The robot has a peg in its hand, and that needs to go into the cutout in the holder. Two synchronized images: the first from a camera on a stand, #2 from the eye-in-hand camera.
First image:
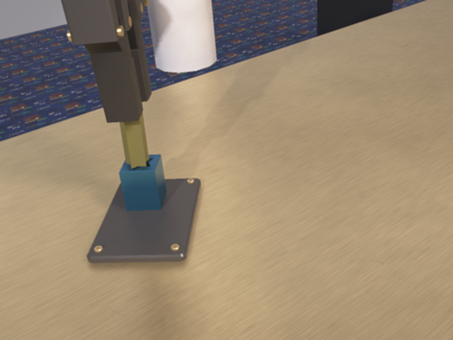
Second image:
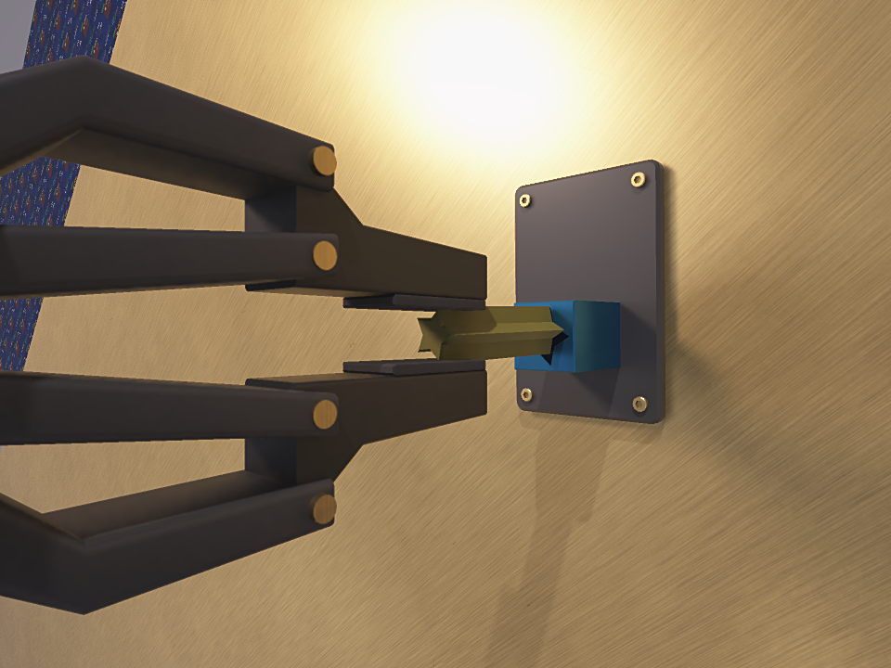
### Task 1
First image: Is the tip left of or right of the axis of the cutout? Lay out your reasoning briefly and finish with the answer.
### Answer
Tip at (138, 163), cutout at (140, 162)
Gap along the axis ≈ 0.3 mm
Pushed straight in, it lands at (138, 164)
Its miss has a component of 2.4 px left
Scale that way ≈ 1.89 px/mm
Offset = 2.4 / 1.89 = 1.3 mm
=> left

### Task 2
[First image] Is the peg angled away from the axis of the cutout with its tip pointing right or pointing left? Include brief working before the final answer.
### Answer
Tip at (138, 163)
20 mm back along its center line: (132, 129)
If it were straight, that would be at (131, 129)
The difference has a component of 1.1 px right
At about 1.97 px/mm, that's 1.1 / 1.97 = 0.6 mm
Its back end leans asin(0.6 / 20) = 2° that way, so its tip points left
=> left

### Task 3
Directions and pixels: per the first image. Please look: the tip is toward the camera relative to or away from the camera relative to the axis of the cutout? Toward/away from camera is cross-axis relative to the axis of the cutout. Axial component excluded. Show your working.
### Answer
The first image: tip at (138, 163), cutout at (140, 162)
The second image: tip at (544, 329), cutout at (542, 336)
Let g be the gap along the axis, d the offset away from the first image's camera, and s the offset to the right in the first image
s ≈ -1.2 mm
In the first image it looks -0.4 mm out along the axis: 0.89 g + 0.46 d = -0.4
In the second image it looks -1.7 mm across the axis (down is positive): 0.97 d + 0.26 s = -1.7
Solving: g = 0.3 mm, d = -1.4 mm
=> toward
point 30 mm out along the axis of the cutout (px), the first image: (131, 110)
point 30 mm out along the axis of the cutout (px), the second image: (467, 338)
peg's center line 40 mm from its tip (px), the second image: (436, 335)
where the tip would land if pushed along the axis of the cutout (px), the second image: (544, 329)

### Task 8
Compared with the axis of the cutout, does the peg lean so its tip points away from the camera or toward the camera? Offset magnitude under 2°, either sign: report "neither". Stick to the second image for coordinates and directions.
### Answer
neither

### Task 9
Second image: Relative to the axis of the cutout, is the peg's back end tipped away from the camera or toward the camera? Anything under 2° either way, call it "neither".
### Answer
neither
